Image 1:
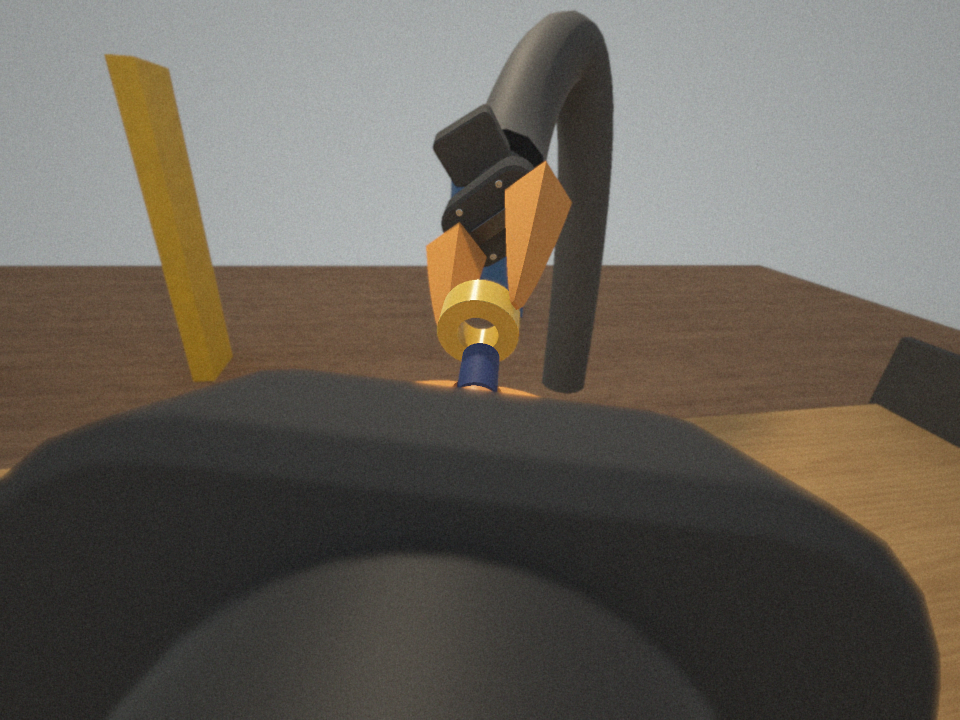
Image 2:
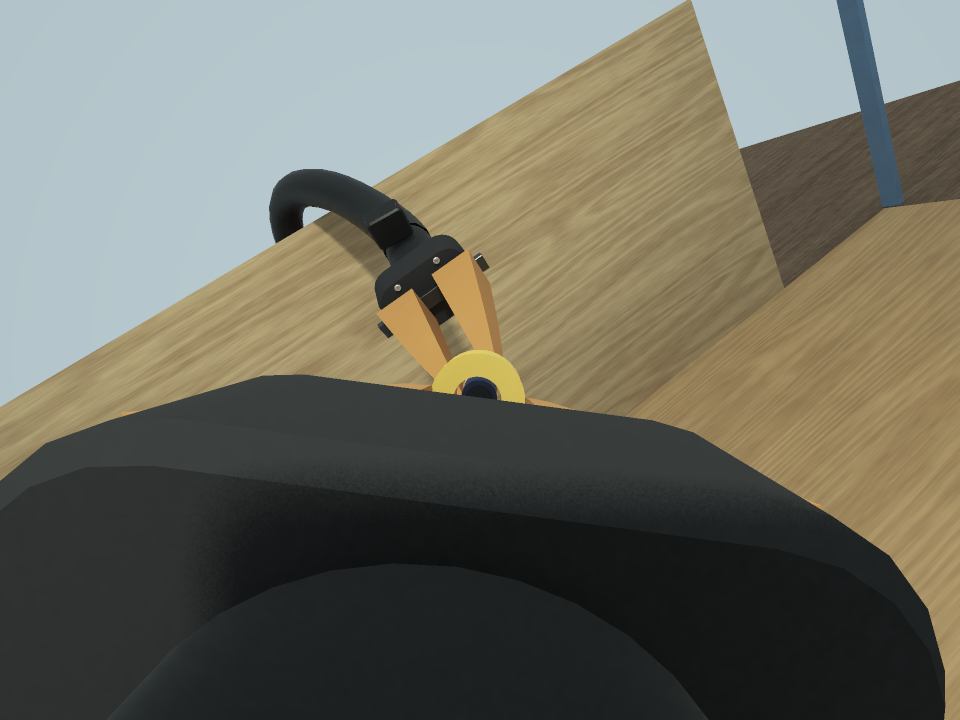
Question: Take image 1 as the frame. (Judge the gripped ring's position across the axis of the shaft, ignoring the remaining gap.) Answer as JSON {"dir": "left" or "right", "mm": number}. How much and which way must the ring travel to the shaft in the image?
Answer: {"dir": "right", "mm": 3}

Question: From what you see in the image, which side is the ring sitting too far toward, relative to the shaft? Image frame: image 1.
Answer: The left

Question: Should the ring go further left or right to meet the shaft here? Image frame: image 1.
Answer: right

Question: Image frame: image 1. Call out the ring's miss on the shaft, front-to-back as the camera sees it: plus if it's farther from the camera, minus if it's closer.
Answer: -4 mm

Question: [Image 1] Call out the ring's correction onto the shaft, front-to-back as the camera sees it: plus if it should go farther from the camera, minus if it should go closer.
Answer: +4 mm

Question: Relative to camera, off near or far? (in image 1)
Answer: Near
